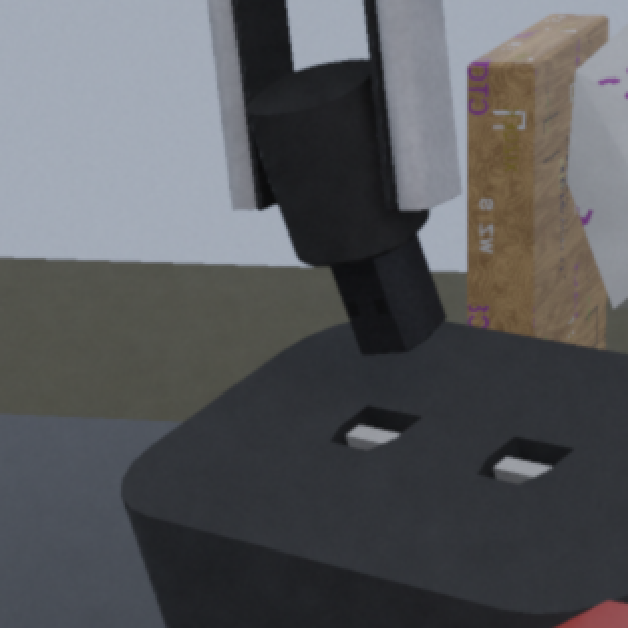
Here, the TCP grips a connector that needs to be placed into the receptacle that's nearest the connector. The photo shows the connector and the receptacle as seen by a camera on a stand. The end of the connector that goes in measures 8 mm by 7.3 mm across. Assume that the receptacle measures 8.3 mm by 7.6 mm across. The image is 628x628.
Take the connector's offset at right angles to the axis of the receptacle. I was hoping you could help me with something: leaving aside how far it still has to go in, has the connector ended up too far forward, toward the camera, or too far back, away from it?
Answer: back
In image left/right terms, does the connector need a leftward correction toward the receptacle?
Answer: Yes
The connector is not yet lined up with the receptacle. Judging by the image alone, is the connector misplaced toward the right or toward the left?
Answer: Toward the right
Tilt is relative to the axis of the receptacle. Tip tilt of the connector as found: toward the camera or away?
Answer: As found, the tip is tilted 4° toward the camera.
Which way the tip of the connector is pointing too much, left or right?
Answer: It points too much to the right.
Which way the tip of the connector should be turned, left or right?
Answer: It should be turned to the left.
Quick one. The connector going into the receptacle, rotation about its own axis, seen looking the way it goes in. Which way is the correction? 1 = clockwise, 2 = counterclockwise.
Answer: 1
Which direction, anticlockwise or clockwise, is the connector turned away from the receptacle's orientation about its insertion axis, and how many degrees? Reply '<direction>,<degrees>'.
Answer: anticlockwise,15
